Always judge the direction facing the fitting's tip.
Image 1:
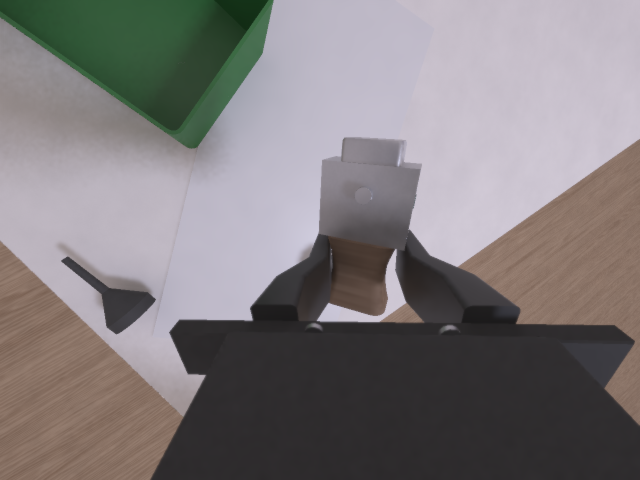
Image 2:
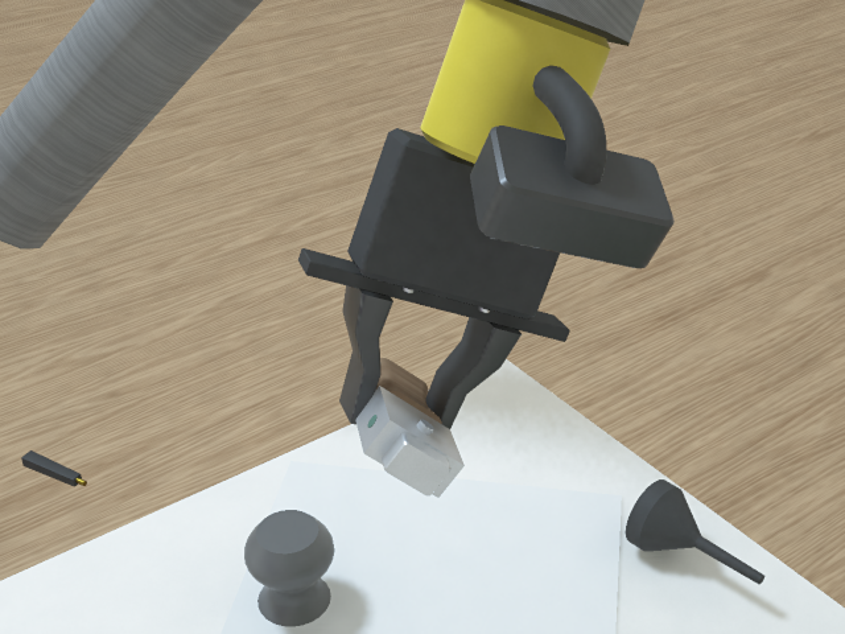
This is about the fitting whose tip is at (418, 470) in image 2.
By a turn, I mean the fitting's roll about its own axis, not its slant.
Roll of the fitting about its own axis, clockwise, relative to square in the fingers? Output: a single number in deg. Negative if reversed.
16.8
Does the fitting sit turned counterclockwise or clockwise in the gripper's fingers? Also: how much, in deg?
clockwise, 16.8 degrees
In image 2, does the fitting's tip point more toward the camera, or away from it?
toward
